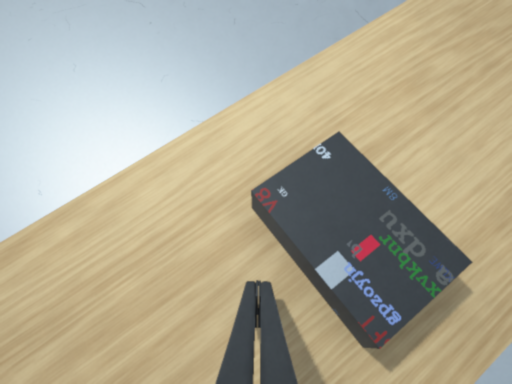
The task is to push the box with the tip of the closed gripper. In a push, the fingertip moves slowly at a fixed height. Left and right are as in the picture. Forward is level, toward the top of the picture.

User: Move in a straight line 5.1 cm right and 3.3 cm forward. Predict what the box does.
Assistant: It slides along with almost no turn.
